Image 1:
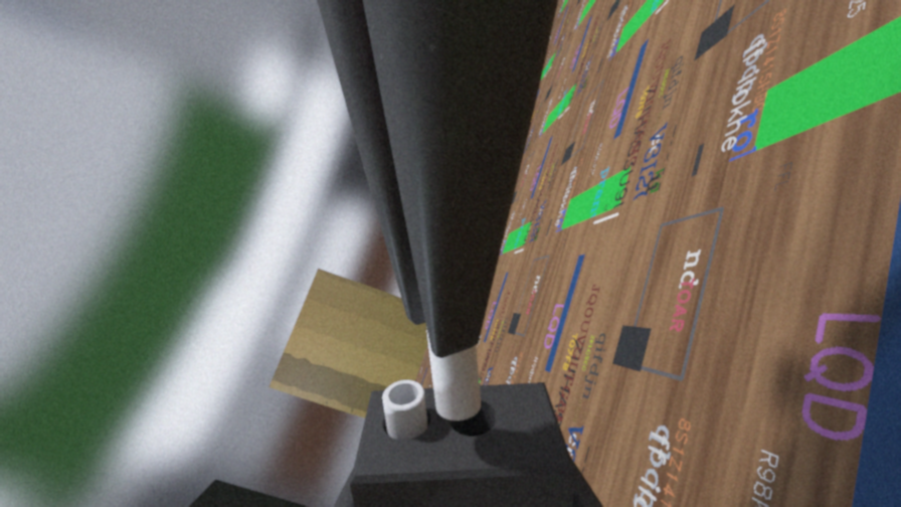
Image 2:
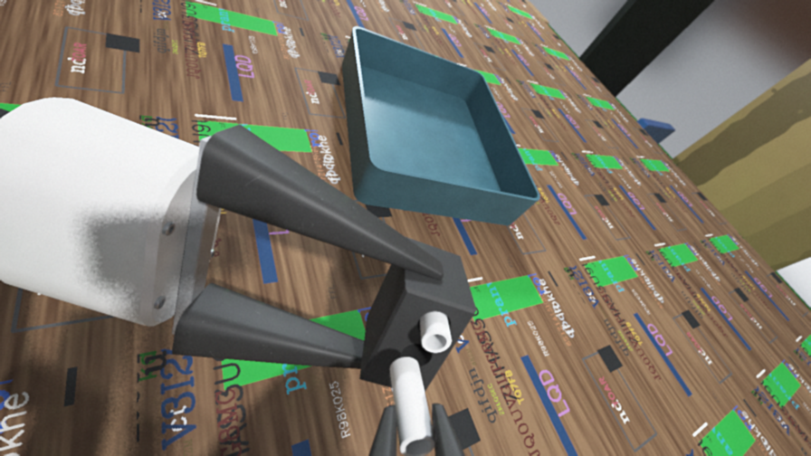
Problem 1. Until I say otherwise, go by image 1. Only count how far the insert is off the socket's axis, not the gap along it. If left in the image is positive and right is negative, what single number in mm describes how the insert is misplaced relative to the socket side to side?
+3 mm
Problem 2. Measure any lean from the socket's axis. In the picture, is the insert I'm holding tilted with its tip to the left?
No
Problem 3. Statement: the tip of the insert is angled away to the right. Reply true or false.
true
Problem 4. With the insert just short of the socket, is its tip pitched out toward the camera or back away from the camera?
Out toward the camera
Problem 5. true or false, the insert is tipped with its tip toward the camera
true
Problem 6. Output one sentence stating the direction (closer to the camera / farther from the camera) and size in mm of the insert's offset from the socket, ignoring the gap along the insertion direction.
The insert is 7 mm closer to the camera.
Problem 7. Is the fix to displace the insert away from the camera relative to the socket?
Yes
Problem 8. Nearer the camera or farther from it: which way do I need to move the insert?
Farther from it.
